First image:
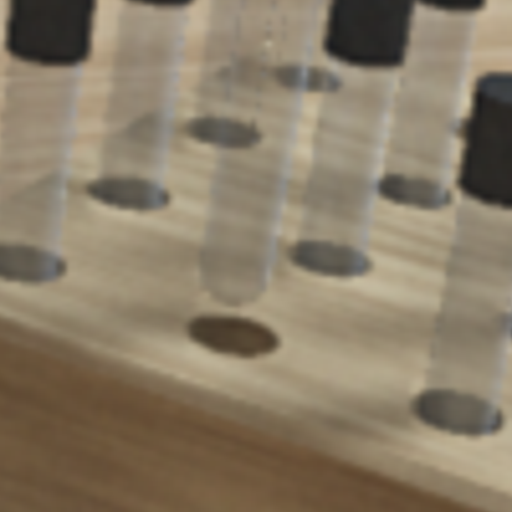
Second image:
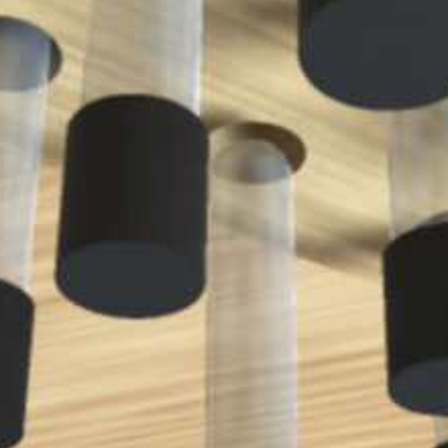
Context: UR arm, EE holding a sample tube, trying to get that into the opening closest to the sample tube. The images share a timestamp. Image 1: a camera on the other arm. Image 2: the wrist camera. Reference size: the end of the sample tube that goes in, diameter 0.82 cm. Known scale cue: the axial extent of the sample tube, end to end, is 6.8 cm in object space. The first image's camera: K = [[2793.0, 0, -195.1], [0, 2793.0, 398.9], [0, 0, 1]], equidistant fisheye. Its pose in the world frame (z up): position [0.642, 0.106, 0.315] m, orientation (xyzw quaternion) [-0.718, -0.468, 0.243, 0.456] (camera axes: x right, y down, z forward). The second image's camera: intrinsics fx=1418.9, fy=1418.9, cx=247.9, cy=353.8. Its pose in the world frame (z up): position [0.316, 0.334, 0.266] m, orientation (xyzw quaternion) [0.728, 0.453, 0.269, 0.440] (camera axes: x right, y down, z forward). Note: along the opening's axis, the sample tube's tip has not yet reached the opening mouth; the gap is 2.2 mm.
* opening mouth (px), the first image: [233, 335]
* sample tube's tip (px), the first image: [228, 301]
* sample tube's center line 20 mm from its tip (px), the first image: [256, 140]
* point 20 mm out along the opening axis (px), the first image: [259, 171]
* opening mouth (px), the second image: [253, 154]
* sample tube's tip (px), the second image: [250, 147]
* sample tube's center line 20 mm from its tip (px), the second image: [250, 330]
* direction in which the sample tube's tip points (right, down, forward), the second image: [0.00, -0.90, 0.44]
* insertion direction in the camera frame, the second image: [0.01, -0.88, 0.47]
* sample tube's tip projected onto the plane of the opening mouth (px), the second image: [250, 129]
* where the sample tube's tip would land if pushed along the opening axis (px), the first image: [225, 318]
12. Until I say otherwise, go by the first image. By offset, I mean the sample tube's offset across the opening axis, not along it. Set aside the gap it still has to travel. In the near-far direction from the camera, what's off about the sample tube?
It's too far from the camera.
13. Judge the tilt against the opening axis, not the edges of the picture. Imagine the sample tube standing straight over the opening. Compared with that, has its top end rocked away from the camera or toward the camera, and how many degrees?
Toward the camera, 2 degrees.
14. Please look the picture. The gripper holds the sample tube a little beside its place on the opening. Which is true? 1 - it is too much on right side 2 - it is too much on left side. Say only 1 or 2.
2
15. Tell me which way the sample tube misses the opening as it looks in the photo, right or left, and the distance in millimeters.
Left, 1.1 millimeters
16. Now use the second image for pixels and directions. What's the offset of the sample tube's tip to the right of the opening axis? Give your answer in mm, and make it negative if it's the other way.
-0.3
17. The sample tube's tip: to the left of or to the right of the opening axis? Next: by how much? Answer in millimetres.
0.3 mm left
